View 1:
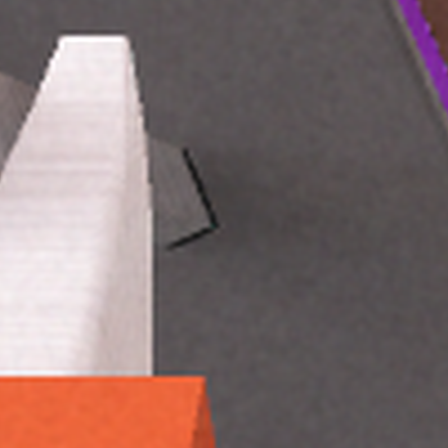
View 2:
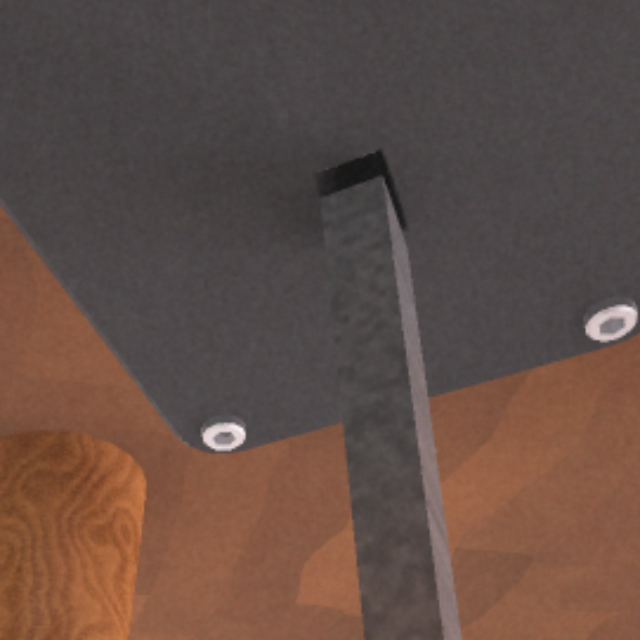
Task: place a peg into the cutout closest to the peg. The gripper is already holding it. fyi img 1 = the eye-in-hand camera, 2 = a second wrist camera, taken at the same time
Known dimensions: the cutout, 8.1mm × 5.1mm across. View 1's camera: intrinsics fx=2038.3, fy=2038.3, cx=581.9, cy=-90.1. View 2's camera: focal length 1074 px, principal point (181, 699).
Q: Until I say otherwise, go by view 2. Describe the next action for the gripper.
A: It's lined up and straight, so slide it straight in.
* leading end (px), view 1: (172, 198)
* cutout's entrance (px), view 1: (177, 200)
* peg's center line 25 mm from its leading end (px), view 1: (112, 179)
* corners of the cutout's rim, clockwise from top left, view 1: (136, 172), (186, 150), (218, 227), (168, 250)
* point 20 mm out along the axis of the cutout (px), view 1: (131, 186)
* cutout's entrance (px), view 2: (362, 203)
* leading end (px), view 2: (365, 224)
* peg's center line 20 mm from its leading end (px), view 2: (390, 439)
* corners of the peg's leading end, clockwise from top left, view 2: (320, 198), (382, 175), (407, 248), (349, 268)
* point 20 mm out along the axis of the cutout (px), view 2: (387, 414)
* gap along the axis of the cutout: 2.0 mm
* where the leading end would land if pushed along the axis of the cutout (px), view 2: (362, 204)
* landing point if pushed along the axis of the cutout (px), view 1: (177, 199)
